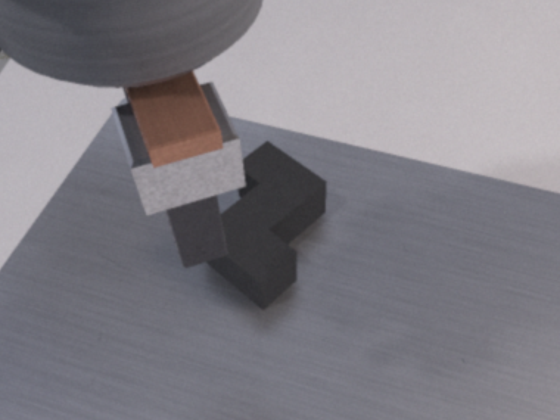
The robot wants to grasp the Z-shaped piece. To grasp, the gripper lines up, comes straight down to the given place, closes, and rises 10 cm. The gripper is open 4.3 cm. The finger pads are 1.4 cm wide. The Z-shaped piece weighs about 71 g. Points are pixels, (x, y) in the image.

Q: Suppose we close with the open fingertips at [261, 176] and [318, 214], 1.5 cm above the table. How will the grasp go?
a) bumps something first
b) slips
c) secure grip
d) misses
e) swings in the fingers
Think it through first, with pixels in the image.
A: Way in: a finger hits the Z-shaped piece at [267, 155].
Answer: a
